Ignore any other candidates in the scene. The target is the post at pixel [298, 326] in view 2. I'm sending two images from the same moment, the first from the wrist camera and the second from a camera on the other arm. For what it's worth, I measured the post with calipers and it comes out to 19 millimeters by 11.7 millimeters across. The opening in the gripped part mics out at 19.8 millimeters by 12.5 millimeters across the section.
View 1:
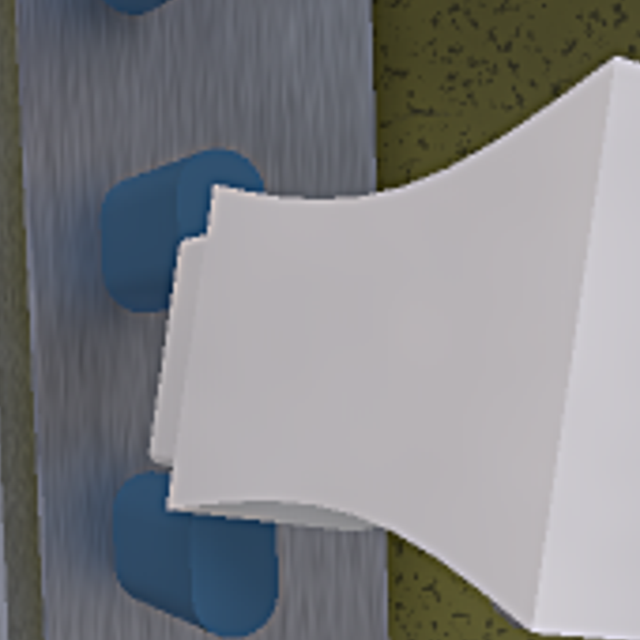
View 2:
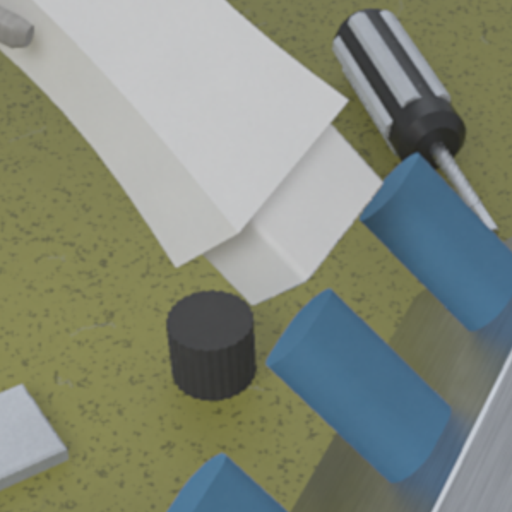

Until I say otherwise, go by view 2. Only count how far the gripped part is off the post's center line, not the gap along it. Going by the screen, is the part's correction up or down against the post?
The correction is down on the screen.
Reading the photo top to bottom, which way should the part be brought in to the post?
Toward the bottom
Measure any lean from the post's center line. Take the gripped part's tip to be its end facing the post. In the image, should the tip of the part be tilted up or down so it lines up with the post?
up
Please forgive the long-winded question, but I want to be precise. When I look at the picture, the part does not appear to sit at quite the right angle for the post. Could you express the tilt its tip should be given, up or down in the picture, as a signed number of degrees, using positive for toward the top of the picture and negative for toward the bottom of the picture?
+2°
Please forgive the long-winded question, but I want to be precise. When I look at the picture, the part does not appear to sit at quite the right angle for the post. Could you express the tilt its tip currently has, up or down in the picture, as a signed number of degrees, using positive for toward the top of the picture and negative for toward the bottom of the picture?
-2°
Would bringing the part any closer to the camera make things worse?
No
